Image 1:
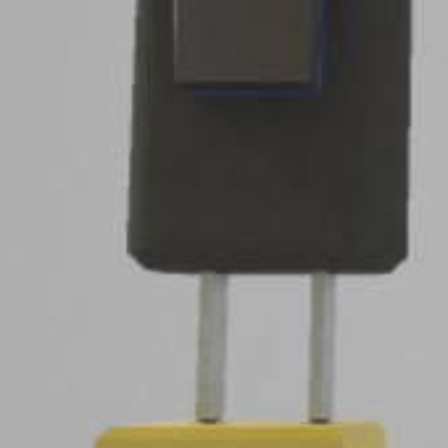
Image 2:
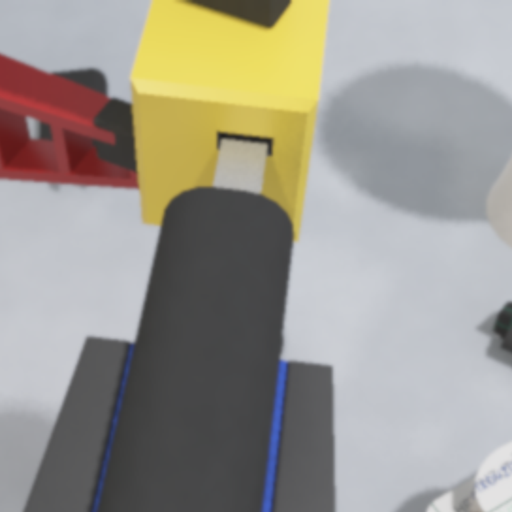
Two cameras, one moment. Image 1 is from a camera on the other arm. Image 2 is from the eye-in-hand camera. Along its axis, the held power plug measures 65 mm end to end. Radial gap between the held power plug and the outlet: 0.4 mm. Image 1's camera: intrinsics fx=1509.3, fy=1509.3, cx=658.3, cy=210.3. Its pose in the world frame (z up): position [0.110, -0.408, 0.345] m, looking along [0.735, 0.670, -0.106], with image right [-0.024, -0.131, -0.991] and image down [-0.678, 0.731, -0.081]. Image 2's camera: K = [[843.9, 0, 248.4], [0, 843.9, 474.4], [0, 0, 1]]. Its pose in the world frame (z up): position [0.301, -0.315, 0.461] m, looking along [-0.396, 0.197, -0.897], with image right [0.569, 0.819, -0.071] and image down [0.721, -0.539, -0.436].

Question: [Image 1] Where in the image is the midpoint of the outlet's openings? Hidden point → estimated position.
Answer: [265, 422]
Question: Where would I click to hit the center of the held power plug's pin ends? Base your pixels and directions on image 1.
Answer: [265, 421]
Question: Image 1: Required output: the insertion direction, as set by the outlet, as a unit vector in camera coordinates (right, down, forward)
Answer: [0.00, 0.99, -0.11]
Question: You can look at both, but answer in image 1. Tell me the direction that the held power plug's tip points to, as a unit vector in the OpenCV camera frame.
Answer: [0.00, 0.99, -0.11]
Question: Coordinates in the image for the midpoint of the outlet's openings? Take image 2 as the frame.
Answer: [242, 180]
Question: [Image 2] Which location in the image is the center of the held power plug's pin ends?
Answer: [242, 180]
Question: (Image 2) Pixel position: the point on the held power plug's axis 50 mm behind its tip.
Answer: [193, 479]
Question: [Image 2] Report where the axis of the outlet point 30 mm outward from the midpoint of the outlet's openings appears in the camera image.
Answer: [215, 342]
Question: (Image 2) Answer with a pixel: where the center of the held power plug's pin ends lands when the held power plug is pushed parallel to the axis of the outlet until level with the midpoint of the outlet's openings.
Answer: [242, 180]
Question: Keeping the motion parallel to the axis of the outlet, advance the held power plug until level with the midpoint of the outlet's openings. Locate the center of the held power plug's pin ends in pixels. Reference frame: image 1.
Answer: [265, 422]
